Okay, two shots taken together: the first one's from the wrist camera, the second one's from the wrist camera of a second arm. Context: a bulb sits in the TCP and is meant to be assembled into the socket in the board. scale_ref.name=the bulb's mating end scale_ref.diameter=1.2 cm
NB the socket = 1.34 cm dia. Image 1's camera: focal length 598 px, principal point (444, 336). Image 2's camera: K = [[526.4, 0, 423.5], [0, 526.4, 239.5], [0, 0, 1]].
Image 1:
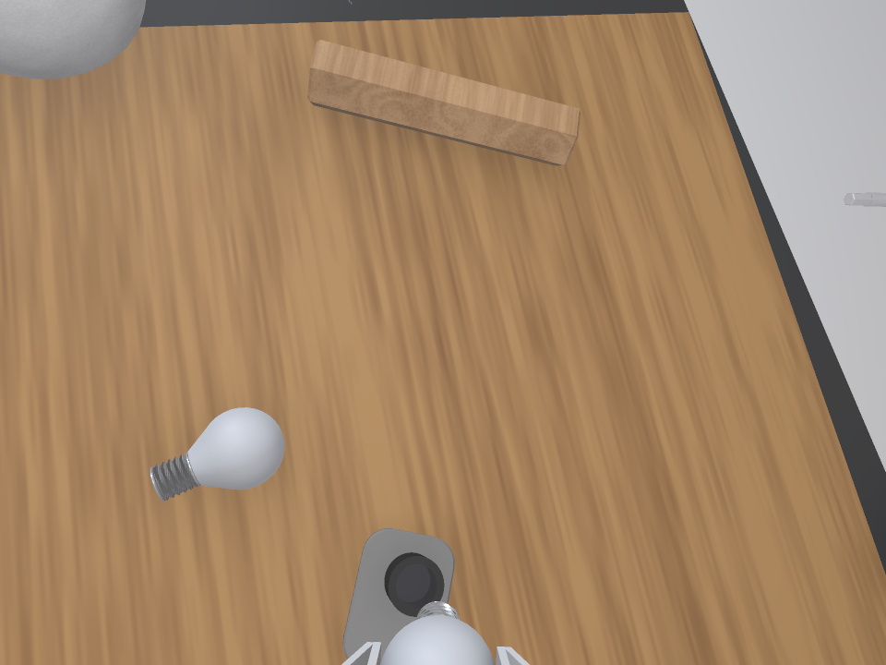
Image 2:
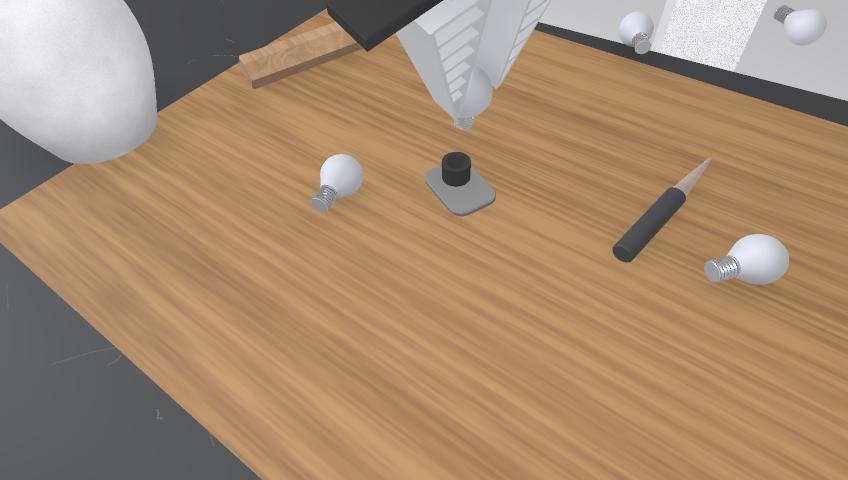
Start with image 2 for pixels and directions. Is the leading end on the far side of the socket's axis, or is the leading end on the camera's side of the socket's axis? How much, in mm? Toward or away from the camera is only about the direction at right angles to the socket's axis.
3 mm to the camera's side

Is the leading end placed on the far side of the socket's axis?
No
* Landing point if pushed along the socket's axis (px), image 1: (418, 601)
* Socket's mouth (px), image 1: (416, 586)

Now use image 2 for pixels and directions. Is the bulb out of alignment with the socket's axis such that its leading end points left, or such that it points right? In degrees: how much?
3° left

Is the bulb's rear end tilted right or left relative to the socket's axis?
Right
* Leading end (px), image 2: (463, 121)
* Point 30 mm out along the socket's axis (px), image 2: (456, 122)

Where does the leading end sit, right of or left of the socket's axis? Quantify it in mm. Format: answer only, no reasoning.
4 mm right
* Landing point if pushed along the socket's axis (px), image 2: (462, 164)

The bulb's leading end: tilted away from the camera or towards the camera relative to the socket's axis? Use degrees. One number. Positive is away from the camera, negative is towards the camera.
18

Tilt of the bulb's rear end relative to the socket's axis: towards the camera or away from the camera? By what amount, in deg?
18° towards
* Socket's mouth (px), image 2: (456, 161)
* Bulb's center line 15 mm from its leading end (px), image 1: (437, 651)
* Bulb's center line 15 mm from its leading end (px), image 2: (465, 105)
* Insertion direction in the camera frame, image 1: [-0.20, 0.25, 0.95]
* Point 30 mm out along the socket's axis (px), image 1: (433, 601)
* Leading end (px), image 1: (437, 622)
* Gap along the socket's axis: 33 mm
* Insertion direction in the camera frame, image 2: [0.04, 0.63, 0.77]

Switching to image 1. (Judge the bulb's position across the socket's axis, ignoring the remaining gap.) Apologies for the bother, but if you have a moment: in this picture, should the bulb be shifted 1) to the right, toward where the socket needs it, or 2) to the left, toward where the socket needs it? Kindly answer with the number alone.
2

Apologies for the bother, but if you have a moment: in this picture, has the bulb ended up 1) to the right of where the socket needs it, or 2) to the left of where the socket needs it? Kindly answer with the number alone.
1
